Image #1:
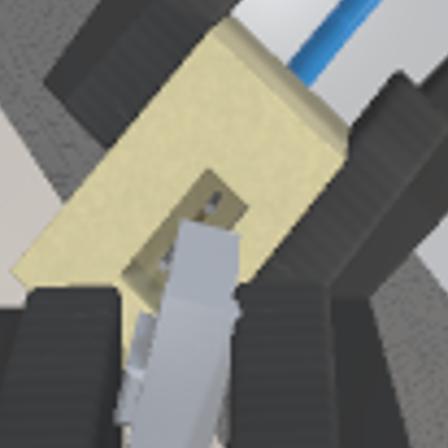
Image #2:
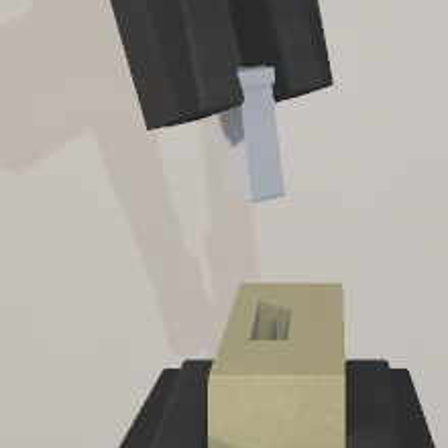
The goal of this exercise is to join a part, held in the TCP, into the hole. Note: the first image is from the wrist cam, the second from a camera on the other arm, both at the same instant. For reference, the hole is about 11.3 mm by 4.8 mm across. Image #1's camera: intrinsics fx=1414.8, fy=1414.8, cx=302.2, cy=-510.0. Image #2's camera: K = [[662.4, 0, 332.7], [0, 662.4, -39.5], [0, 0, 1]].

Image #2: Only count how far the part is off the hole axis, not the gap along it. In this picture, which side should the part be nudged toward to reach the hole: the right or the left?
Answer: It should be nudged toward the right.
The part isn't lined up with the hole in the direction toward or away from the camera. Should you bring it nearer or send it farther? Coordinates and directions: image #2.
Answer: Farther
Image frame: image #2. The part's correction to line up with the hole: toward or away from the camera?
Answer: Away
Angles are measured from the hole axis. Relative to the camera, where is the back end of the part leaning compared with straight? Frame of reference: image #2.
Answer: Away from the camera
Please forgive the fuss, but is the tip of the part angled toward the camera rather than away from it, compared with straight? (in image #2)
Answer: Yes
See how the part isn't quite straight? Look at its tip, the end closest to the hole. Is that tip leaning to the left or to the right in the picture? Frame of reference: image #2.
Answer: Right
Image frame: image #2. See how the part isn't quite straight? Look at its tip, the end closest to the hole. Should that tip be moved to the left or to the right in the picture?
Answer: Left
